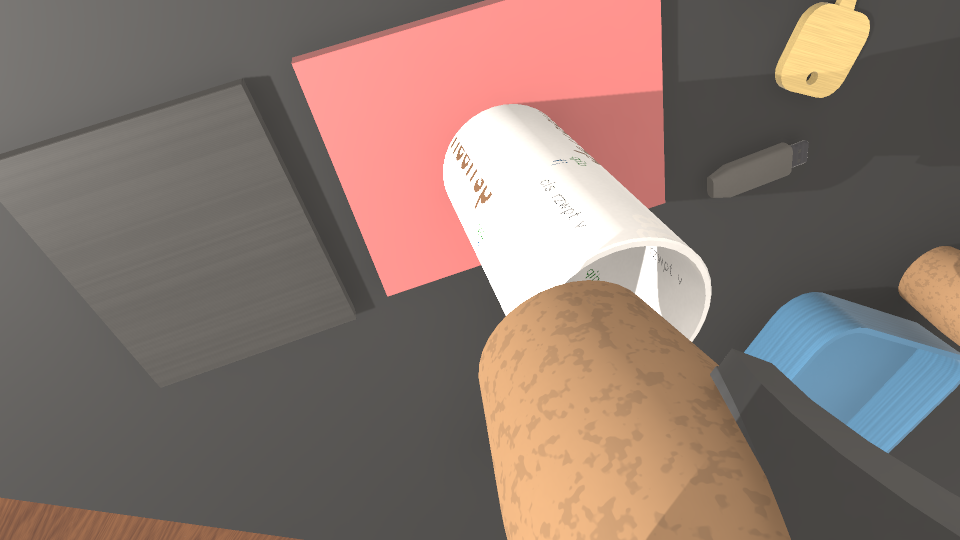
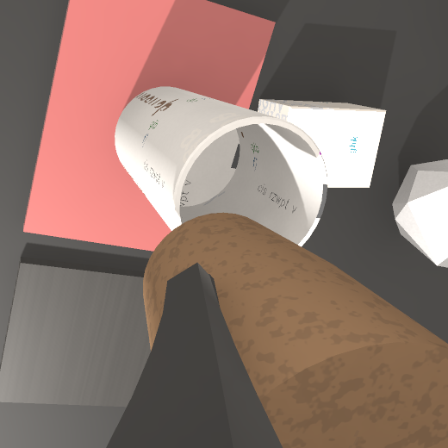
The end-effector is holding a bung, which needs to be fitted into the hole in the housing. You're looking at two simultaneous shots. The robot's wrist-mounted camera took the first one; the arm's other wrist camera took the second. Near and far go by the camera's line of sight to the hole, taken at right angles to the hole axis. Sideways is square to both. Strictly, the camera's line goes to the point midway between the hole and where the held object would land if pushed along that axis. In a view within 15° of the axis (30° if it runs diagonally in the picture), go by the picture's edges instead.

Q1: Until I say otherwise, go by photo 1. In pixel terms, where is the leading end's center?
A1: [568, 358]
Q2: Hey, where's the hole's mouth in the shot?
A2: [621, 325]
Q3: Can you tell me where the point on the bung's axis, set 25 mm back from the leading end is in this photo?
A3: [647, 498]
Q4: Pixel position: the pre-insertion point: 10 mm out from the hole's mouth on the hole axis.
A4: [648, 362]
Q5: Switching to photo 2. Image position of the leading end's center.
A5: [213, 280]
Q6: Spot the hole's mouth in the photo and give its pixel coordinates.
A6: [253, 200]
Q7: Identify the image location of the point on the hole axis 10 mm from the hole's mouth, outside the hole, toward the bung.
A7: [276, 216]
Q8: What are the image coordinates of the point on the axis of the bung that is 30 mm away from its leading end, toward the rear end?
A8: [290, 391]
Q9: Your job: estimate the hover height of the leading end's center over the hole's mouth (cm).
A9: 1.3 cm
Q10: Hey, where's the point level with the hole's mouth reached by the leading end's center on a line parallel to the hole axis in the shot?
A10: [192, 253]
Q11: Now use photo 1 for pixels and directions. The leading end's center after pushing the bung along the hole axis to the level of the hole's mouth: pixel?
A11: [540, 309]
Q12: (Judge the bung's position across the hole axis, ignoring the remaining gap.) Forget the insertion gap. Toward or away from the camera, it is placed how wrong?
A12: Too much toward the camera
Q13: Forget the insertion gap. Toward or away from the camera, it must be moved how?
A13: Away from the camera
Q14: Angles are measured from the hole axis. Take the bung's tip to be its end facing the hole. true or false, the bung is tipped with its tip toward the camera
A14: false
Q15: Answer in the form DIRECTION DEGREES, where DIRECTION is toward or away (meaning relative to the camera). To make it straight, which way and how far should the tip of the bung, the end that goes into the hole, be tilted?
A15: toward 2
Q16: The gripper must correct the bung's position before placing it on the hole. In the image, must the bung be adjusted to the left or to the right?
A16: To the right
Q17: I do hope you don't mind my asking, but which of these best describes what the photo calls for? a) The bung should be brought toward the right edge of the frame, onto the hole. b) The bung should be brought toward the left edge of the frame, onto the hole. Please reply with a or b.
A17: a
